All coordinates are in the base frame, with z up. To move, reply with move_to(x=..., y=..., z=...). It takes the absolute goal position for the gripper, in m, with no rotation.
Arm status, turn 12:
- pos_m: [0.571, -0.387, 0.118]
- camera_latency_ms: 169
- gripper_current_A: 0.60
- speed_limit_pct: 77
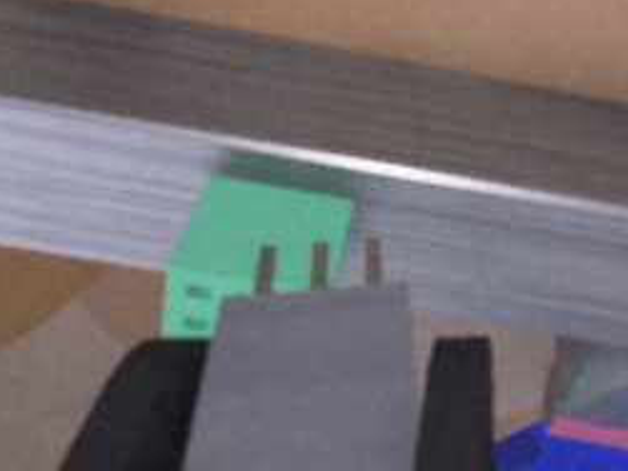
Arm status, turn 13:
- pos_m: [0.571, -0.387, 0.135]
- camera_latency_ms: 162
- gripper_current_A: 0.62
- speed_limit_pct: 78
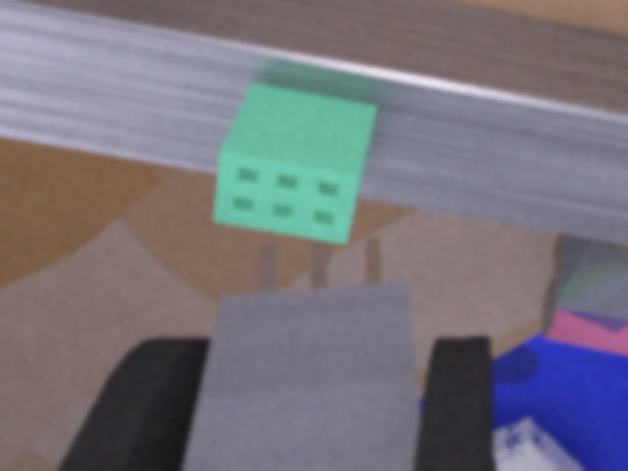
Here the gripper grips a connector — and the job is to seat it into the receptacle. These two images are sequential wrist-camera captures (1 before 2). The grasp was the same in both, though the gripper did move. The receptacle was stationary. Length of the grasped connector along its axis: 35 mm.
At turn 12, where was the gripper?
[0.571, -0.387, 0.118]

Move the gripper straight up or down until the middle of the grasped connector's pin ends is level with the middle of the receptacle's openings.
move_to(x=0.571, y=-0.387, z=0.116)

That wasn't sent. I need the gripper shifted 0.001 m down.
move_to(x=0.571, y=-0.387, z=0.134)
